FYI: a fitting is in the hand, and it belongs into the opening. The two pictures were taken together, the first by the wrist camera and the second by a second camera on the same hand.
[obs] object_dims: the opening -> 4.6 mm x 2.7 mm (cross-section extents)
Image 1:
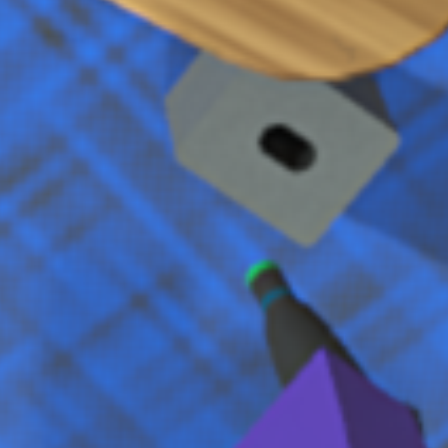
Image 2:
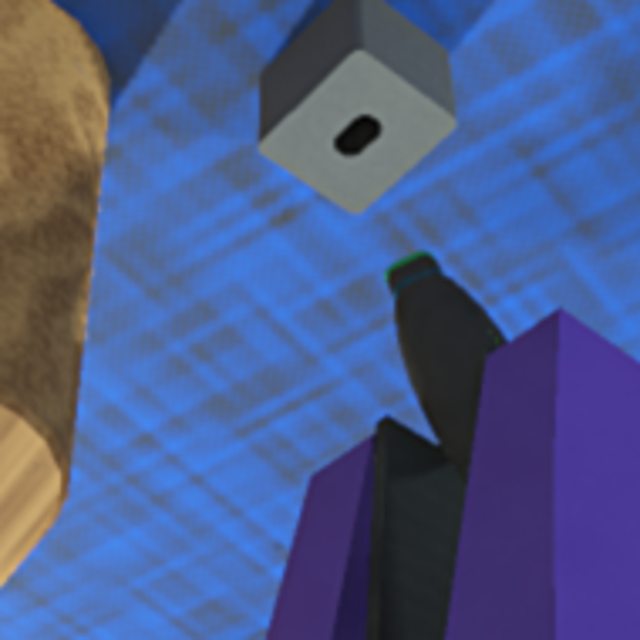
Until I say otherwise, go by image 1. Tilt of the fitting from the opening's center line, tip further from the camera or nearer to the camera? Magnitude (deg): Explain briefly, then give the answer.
Tip at (267, 283)
10 mm back along its center line: (320, 378)
If it were straight, that would be at (286, 359)
The difference has a component of 30.9 px further from the camera
At about 13.56 px/mm, that's 30.9 / 13.56 = 2.3 mm
Its tail end leans asin(2.3 / 10) = 13° that way, so its tip points nearer to the camera
Answer: Nearer, 13°
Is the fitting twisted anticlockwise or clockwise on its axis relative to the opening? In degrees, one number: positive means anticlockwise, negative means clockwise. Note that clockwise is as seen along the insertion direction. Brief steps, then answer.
Across its tip, its midline runs from (251, 292) to (283, 274)
Matched to the opening, that would run from (256, 296) to (278, 270)
So it's rolled about 28° clockwise
Answer: -28
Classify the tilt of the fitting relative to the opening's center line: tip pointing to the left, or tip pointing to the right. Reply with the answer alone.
Left
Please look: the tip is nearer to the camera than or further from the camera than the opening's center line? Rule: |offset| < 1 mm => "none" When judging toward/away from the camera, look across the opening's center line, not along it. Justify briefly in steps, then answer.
Image 1: tip at (267, 283), opening at (287, 148)
Image 2: tip at (410, 269), opening at (357, 136)
Let g be the gap along the axis, d the offset away from image 1's camera, and s the offset to the right in image 1
s ≈ -3.7 mm
In image 1 it looks 8.2 mm out along the axis: 0.44 g + 0.9 d + 0.02 s = 8.2
In image 2 it looks 10.2 mm out along the axis: 0.6 g - 0.12 d - 0.79 s = 10.2
Solving: g = 12.7 mm, d = 3.0 mm
Answer: Further
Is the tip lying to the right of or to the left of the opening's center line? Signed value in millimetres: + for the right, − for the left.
-3.7
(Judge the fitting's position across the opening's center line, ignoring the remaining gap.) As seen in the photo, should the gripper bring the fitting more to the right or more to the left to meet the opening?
It should bring it more to the right.
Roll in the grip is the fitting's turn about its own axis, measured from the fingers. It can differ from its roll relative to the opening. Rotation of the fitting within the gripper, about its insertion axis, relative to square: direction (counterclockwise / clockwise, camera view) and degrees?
clockwise, 28°
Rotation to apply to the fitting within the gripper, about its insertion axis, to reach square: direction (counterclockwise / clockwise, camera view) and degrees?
counterclockwise, 28°
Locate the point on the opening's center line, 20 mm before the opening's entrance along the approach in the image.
(326, 282)
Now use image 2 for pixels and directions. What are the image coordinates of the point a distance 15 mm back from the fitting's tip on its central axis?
(461, 367)
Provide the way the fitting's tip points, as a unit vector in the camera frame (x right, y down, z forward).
[-0.28, -0.55, 0.79]
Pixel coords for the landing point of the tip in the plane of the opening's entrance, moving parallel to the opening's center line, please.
(402, 166)
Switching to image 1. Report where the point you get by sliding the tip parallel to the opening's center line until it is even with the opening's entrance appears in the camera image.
(247, 198)
